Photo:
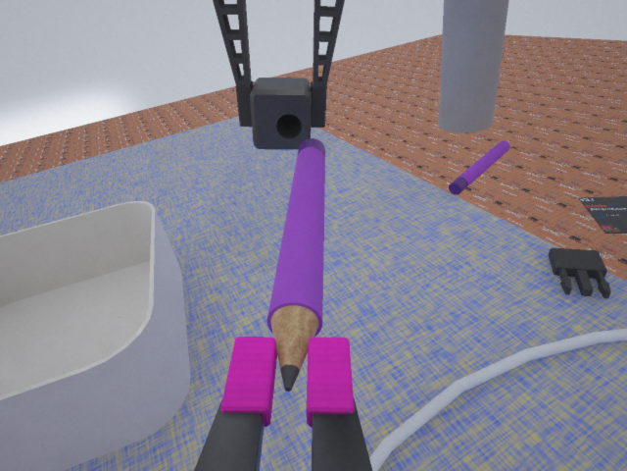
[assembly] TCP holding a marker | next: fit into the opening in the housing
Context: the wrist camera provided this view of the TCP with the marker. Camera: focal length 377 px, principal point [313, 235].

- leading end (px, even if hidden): [312, 150]
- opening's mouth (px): [289, 126]
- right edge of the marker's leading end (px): [323, 151]
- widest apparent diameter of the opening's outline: 25 px
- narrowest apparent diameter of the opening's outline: 25 px
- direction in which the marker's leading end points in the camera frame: [0.03, -0.55, 0.84]
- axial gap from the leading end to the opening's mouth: 28.5 mm
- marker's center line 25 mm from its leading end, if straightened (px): [313, 173]
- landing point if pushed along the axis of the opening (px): [310, 130]

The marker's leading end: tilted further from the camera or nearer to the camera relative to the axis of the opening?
further

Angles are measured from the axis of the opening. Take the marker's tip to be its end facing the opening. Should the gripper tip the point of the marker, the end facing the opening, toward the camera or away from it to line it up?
Toward the camera

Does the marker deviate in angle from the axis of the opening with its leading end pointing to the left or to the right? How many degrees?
4 degrees right

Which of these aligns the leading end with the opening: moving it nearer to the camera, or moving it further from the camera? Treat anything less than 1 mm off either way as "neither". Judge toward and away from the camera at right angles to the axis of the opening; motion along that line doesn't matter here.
nearer

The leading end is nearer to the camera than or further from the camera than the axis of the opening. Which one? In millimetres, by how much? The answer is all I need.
2.2 mm further

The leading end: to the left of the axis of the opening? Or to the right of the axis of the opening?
right

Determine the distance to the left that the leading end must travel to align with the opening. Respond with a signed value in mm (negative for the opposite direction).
11.8
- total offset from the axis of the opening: 12.0 mm
